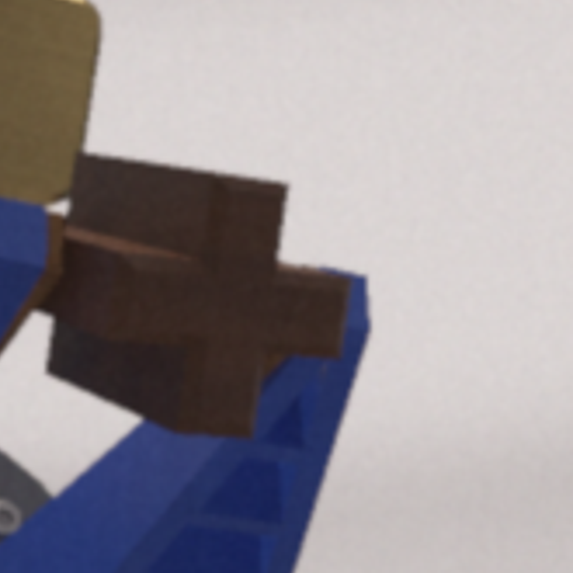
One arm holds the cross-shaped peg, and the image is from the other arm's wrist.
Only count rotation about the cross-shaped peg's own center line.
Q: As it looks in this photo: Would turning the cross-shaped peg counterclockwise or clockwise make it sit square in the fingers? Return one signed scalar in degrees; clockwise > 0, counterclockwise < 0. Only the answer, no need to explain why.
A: 5
